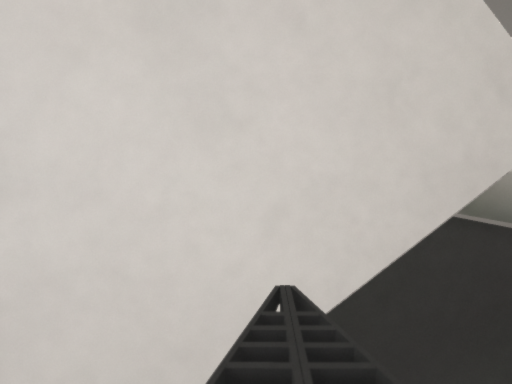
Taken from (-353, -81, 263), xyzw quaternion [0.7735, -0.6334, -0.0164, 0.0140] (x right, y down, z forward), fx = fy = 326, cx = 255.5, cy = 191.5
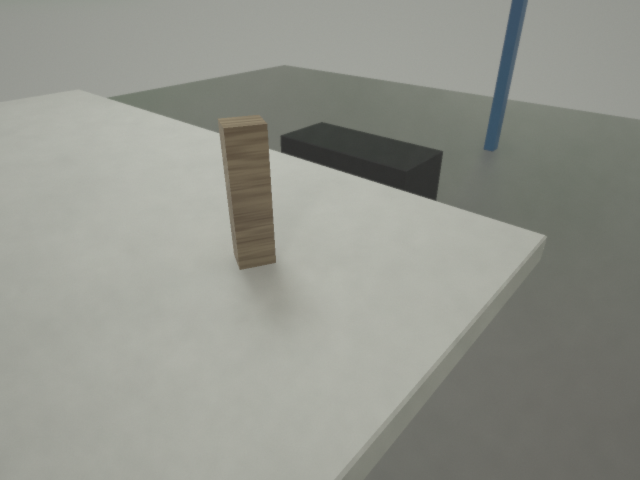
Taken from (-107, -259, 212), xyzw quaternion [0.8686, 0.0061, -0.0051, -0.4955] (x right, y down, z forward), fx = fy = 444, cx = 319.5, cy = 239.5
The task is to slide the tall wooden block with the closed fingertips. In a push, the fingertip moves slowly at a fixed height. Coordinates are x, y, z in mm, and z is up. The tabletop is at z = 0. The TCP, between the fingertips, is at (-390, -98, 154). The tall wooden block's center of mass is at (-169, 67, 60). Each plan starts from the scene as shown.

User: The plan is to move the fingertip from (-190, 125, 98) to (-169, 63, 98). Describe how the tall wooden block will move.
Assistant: It starts to tip over.

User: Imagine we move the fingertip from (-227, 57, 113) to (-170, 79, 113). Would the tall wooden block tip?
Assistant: Yes.
